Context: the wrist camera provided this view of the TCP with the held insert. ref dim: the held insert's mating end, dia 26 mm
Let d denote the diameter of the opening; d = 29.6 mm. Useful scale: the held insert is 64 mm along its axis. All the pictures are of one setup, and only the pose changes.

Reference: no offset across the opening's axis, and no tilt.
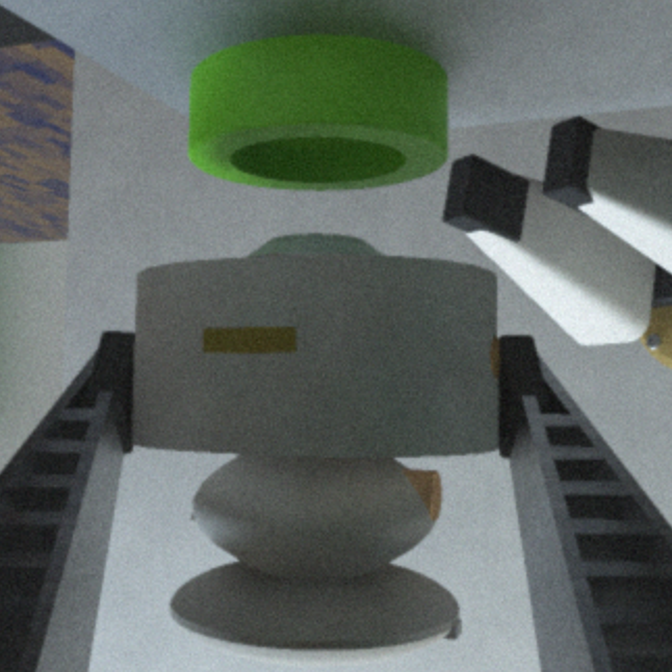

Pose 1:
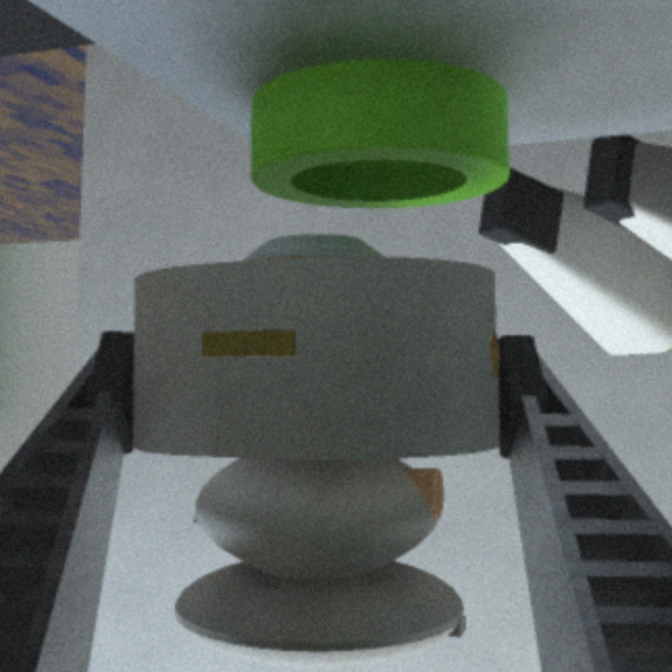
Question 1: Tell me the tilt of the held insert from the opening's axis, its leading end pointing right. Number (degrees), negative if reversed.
-1.1

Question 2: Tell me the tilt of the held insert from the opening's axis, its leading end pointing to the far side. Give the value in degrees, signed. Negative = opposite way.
-0.7
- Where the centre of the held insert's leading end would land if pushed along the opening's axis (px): (315, 179)
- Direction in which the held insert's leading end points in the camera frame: [-0.01, -1.00, 0.09]
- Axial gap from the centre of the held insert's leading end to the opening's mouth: 10.5 mm

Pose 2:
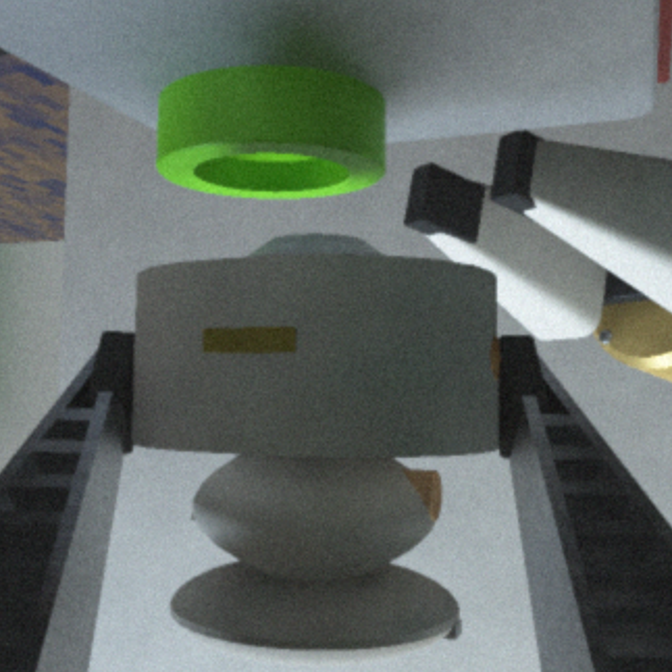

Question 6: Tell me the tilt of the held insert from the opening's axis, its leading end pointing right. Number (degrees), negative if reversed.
0.0

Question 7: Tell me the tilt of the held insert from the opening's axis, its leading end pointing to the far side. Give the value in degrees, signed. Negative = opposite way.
0.0
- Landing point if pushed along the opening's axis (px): (318, 147)
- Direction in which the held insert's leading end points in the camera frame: [0.01, -0.99, 0.10]
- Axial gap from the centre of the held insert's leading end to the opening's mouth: 16.1 mm

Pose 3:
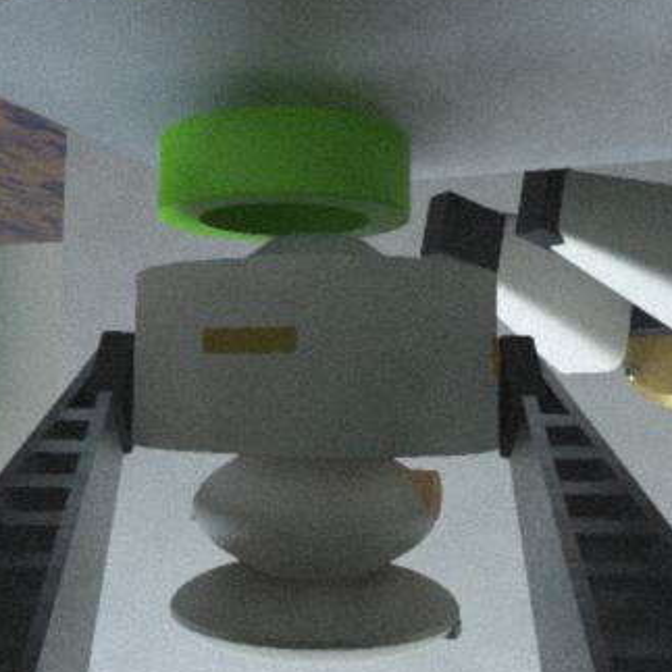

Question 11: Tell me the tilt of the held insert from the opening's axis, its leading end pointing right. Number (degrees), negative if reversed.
0.0

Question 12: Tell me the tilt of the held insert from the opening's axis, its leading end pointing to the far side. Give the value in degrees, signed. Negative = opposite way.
0.0
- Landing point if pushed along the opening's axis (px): (317, 216)
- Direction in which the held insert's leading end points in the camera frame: [0.01, -0.99, 0.10]
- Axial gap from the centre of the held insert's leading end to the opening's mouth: 4.3 mm

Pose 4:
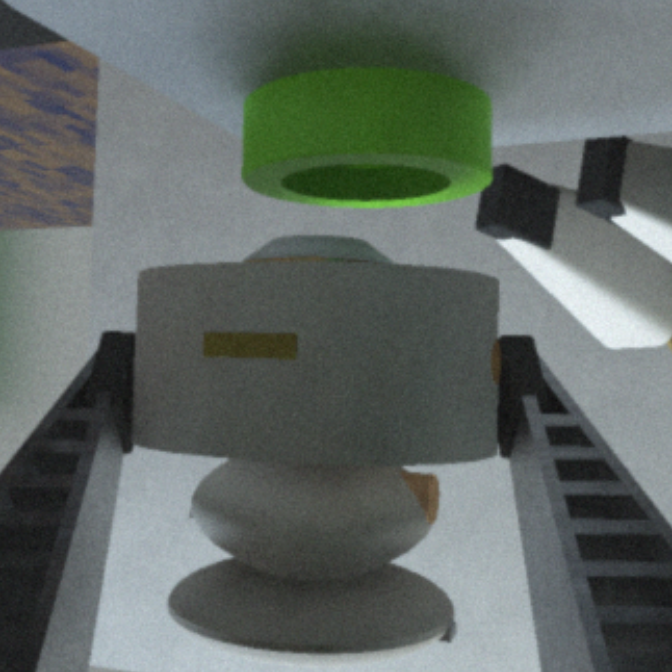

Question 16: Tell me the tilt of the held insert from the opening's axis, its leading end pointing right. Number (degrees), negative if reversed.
0.5

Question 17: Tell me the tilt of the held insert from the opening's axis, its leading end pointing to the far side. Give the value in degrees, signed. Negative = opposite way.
-0.9
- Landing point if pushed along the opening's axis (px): (320, 174)
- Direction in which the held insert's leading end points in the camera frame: [0.03, -1.00, 0.07]
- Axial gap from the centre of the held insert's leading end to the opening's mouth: 11.4 mm

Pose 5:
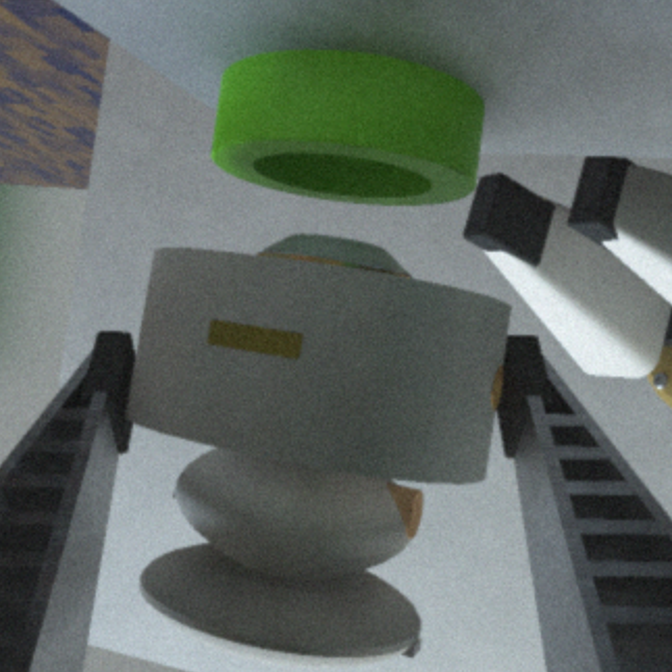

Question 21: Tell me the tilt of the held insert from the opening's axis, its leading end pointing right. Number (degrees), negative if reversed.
2.0

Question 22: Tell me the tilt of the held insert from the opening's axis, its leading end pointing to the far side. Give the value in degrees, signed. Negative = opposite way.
-1.0
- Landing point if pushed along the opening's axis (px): (346, 180)
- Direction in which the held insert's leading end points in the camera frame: [0.16, -0.99, 0.05]
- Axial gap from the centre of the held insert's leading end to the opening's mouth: 10.6 mm
